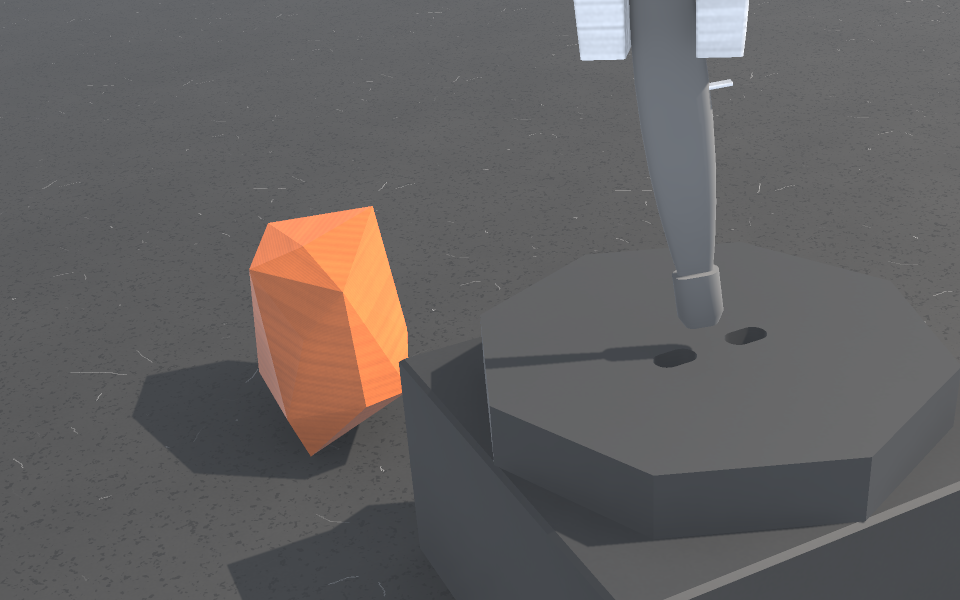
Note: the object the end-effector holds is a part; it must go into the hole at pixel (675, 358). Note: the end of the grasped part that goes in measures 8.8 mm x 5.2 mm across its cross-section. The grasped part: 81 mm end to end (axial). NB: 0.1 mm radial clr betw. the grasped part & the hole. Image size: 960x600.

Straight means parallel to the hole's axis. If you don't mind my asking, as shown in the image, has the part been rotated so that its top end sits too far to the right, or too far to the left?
Its top end sits 7.2° too far to the left.

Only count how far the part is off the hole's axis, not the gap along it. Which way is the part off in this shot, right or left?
It's off to the right.

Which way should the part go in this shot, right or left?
It should go left.

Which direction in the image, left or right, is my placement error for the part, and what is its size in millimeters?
Right, 5 mm

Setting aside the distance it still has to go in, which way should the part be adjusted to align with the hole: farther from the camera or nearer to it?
Nearer

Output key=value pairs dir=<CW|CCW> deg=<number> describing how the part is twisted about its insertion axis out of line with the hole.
dir=CW deg=25.1

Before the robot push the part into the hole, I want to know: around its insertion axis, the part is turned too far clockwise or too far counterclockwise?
Too far clockwise

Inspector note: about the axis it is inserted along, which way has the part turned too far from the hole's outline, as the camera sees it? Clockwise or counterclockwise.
clockwise
